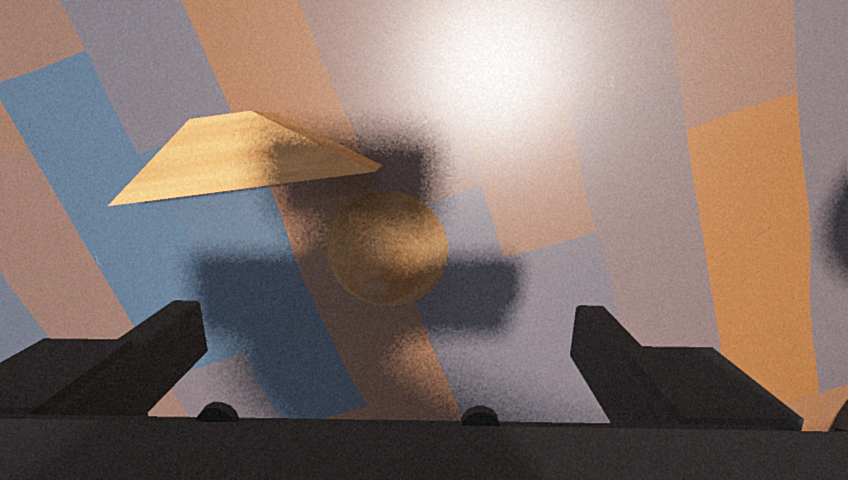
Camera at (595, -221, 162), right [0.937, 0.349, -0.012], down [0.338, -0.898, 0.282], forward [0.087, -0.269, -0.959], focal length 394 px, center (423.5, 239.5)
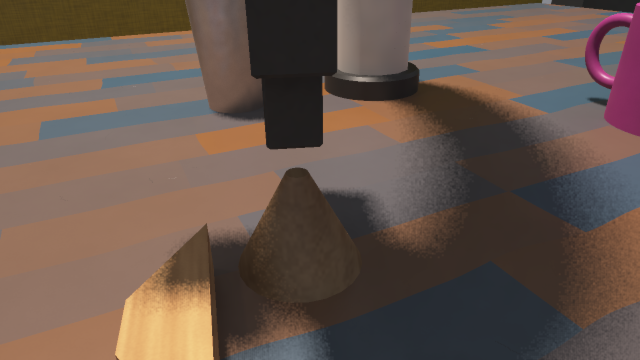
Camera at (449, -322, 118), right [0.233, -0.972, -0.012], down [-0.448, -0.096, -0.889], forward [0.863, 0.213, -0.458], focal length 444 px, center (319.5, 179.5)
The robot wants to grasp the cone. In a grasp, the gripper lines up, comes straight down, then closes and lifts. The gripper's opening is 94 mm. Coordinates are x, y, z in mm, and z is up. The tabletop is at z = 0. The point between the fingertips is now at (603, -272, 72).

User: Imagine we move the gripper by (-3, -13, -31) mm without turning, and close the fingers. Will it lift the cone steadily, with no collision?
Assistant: No

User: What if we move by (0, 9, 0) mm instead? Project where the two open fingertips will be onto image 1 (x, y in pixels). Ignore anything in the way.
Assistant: (212, 296) and (587, 301)
